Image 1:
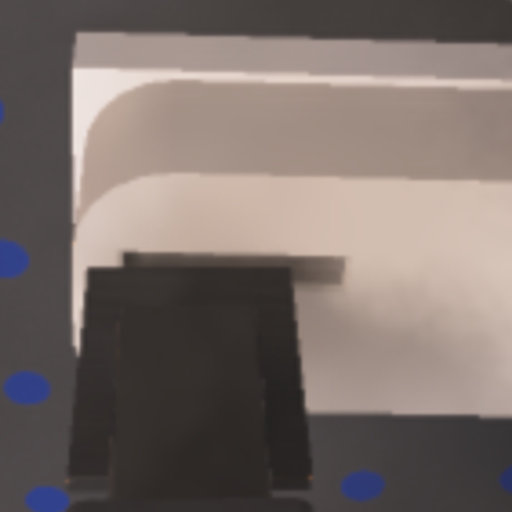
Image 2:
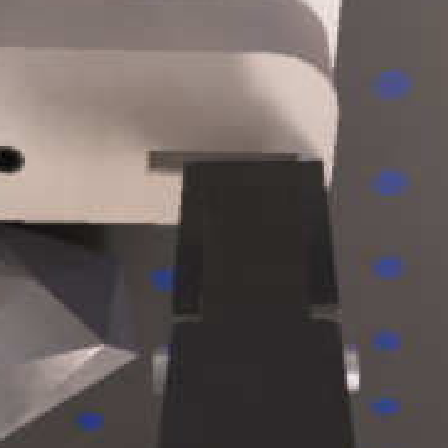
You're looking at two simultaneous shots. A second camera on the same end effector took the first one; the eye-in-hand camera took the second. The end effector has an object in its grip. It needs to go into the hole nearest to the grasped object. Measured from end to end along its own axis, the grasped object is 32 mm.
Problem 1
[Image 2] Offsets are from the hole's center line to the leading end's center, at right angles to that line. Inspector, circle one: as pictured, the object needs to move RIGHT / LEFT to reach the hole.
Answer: Left
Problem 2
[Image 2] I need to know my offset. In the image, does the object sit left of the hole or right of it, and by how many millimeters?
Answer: Right of it, 5.4 mm
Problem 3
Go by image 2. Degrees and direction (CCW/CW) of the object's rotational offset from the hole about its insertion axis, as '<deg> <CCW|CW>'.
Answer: 2 CCW
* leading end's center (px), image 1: (188, 272)
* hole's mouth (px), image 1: (234, 271)
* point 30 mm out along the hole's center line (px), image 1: (244, 468)
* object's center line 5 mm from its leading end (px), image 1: (189, 300)
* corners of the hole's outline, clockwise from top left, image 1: (123, 255), (346, 260), (342, 287), (123, 282)
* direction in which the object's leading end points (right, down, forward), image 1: [-0.01, -0.54, 0.84]
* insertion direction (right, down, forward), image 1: [-0.01, -0.54, 0.84]
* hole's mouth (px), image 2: (222, 164)
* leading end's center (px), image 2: (253, 164)
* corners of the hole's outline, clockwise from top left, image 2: (146, 153), (298, 156), (297, 175), (147, 172)
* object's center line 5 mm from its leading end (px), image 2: (253, 184)
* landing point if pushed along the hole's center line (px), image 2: (253, 164)
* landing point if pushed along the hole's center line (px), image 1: (188, 271)
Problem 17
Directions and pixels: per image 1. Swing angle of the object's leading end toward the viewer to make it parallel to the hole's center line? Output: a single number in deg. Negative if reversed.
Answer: 0
